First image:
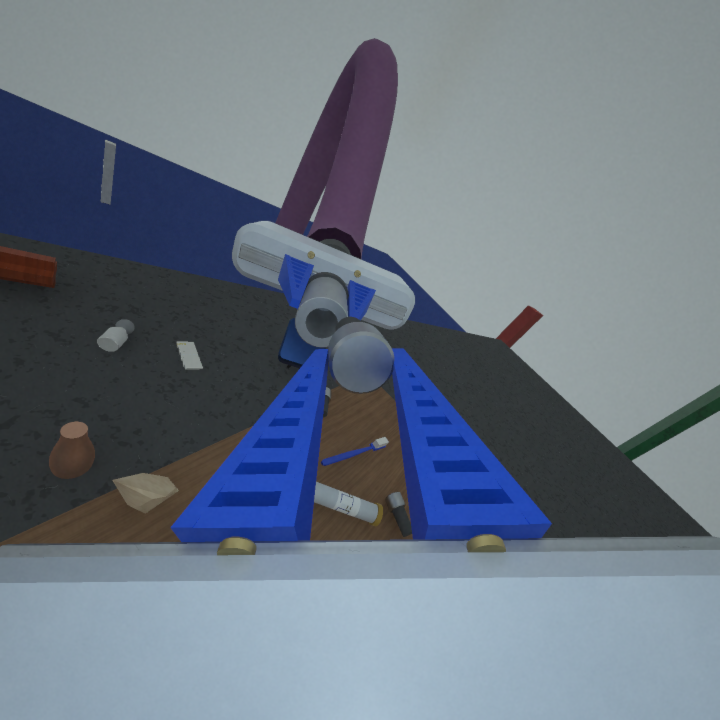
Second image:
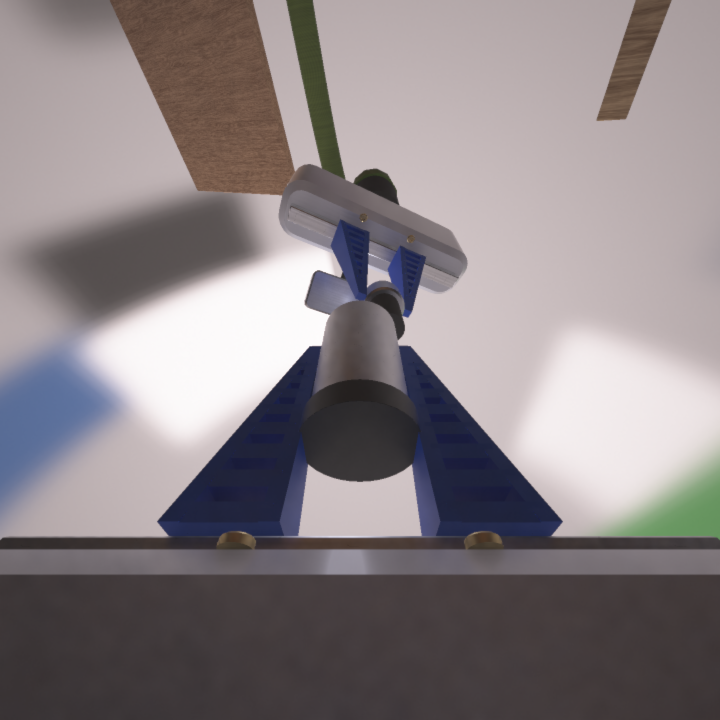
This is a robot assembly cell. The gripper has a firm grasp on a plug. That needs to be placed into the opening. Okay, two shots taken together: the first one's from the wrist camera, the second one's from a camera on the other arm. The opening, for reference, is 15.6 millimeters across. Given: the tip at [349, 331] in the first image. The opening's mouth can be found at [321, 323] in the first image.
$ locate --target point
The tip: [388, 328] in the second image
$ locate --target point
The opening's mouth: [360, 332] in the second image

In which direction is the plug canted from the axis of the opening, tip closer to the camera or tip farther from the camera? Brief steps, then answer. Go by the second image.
Tip at [388, 328]
30 mm back along its center line: [383, 307]
If it were straight, that would be at [384, 298]
The difference has a component of 8.5 px farther from the camera
At about 1.84 px/mm, that's 8.5 / 1.84 = 4.6 mm
Its tail end leans asin(4.6 / 30) = 9° that way, so its tip points closer to the camera
Answer: closer
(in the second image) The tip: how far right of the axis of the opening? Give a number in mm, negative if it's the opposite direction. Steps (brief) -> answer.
Tip at [388, 328], opening at [360, 332]
Gap along the axis ≈ 12.3 mm
Pushed straight in, it lands at [391, 345]
Its miss has a component of 30.4 px right
Scale that way ≈ 2.67 px/mm
Offset = 30.4 / 2.67 = 11.4 mm
Answer: 11.4
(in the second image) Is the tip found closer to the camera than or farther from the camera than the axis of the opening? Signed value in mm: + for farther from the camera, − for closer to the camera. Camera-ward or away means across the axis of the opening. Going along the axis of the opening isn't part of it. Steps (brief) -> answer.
Tip at [388, 328], opening at [360, 332]
Gap along the axis ≈ 12.3 mm
Pushed straight in, it lands at [391, 345]
Its miss has a component of 15.2 px farther from the camera
Scale that way ≈ 2.26 px/mm
Offset = 15.2 / 2.26 = 6.7 mm
Answer: 6.7
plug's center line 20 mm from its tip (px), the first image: [354, 343]
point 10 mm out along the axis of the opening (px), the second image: [360, 319]
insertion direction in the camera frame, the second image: [0.00, 0.59, -0.81]
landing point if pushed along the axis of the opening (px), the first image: [349, 321]
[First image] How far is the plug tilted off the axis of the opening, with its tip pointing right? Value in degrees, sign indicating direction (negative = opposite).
-3
